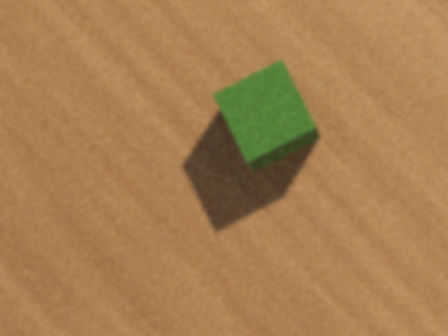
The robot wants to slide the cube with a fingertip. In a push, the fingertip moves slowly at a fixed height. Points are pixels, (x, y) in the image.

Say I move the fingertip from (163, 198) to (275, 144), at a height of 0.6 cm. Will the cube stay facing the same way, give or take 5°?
No
